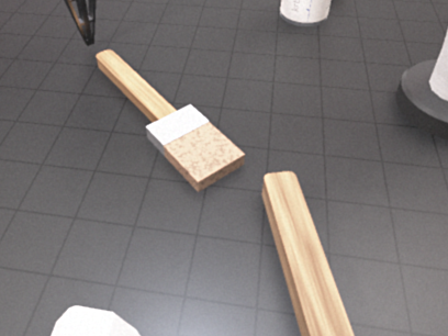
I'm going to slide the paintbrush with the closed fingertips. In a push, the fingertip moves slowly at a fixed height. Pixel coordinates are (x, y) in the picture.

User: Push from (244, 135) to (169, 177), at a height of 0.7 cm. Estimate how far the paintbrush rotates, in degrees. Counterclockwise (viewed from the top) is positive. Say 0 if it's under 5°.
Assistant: -31
